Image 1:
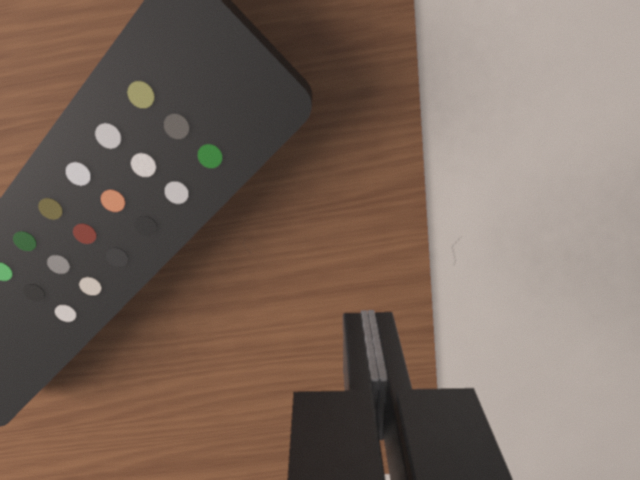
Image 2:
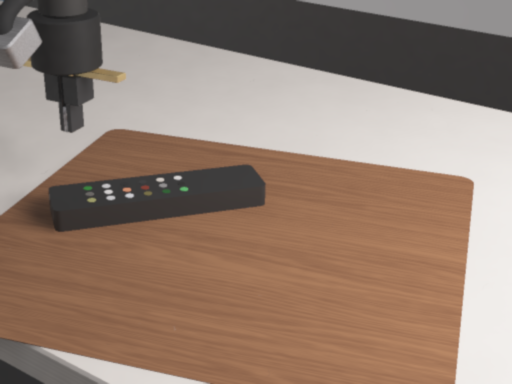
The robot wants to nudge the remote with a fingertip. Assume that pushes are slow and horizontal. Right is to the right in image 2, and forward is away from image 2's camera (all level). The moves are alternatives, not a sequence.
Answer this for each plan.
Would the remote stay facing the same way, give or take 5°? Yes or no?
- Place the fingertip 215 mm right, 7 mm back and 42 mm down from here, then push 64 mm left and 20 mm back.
Yes
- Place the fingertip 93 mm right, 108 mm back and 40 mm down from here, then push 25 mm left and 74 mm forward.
No
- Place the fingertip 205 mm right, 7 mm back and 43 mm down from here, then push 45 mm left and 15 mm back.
Yes
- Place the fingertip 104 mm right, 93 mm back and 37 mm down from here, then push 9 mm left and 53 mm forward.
No
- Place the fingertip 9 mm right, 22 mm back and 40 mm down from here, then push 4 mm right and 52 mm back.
No
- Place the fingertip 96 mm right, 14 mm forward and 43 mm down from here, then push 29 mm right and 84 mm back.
No
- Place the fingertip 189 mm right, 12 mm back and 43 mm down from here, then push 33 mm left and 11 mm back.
Yes
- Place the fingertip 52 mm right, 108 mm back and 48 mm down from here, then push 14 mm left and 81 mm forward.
No
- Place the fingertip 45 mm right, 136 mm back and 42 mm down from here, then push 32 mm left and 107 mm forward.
No
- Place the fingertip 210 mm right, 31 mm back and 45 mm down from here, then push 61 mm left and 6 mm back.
Yes
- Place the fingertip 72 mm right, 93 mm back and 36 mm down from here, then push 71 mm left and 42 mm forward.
No
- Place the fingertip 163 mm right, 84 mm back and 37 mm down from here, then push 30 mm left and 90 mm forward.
No
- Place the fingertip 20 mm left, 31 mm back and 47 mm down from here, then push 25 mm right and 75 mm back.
No
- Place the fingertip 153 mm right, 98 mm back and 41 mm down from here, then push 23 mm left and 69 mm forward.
No
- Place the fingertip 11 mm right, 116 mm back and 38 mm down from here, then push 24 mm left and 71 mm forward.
No
